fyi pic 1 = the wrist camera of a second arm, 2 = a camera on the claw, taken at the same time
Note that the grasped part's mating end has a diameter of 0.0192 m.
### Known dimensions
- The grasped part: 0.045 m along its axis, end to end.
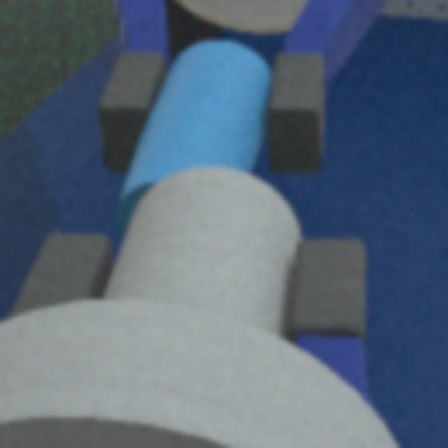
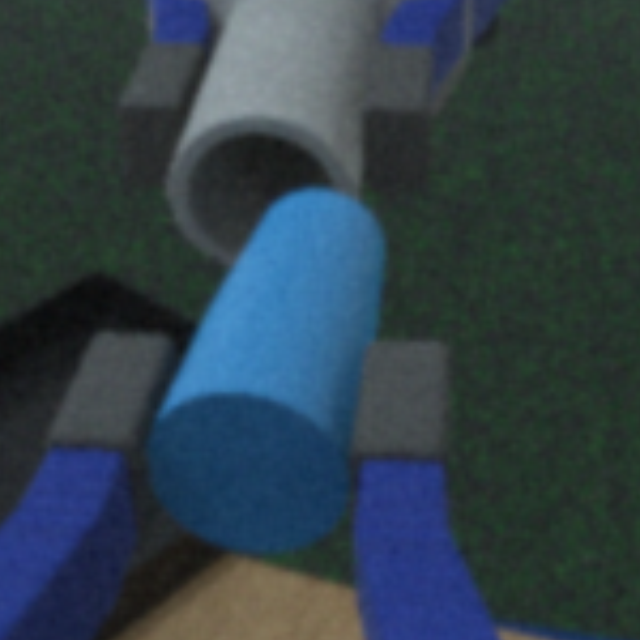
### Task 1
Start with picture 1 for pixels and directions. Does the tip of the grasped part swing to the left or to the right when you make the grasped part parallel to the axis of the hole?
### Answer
Right

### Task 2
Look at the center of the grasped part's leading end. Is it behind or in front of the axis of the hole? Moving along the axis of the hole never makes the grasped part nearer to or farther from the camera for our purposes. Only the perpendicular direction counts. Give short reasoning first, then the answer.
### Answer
Picture 1: tip at (166, 226), hole at (215, 242)
Picture 2: tip at (321, 246), hole at (261, 198)
Let g be the gap along the axis, d the offset away from picture 1's camera, and s the offset to the right in picture 1
s ≈ -7.5 mm
In picture 1 it looks 0.5 mm out along the axis: 0.53 g - 0.85 d - 0.04 s = 0.5
In picture 2 it looks 3.8 mm out along the axis: 0.54 g + 0.71 d + 0.45 s = 3.8
Solving: g = 7.5 mm, d = 4.4 mm
Answer: Behind

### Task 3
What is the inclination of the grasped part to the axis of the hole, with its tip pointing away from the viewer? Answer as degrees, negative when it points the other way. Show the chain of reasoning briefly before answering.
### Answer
Tip at (166, 226)
30 mm back along its center line: (205, 130)
If it were straight, that would be at (194, 139)
The difference has a component of 12.8 px toward the viewer
At about 5.19 px/mm, that's 12.8 / 5.19 = 2.5 mm
Its back end leans asin(2.5 / 30) = 5° that way, so its tip points away from the viewer
Answer: 5
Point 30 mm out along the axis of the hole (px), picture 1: (238, 149)
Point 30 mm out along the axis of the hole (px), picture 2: (225, 342)
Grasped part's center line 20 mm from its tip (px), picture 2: (291, 335)
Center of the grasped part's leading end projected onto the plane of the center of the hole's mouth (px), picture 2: (327, 213)
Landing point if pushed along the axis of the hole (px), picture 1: (158, 252)

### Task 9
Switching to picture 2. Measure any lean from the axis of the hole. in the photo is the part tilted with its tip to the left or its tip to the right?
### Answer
right

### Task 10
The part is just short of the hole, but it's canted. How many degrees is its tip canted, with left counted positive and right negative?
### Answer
-5°
